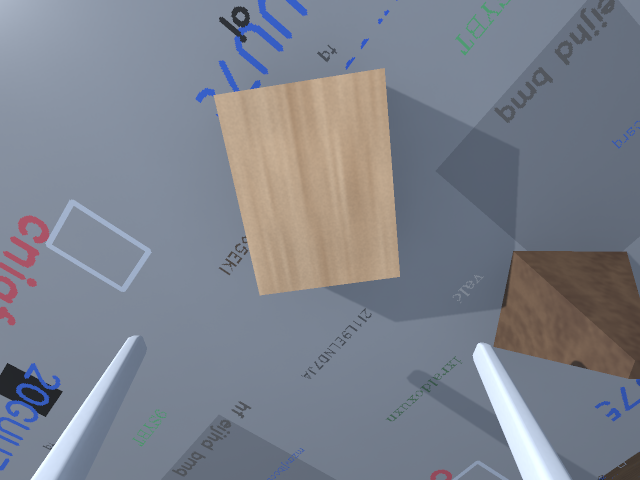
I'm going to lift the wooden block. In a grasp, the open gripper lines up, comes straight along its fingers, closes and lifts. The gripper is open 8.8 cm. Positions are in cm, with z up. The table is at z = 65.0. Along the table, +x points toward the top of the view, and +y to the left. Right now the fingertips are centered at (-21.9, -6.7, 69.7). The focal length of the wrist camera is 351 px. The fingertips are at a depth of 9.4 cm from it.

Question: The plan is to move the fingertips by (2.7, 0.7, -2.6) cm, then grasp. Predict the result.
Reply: It's held firmly, and lifts cleanly.

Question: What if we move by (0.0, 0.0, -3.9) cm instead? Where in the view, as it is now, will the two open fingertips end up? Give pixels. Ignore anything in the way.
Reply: (194, 277) and (430, 282)

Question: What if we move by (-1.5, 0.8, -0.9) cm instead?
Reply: (142, 367) and (430, 373)
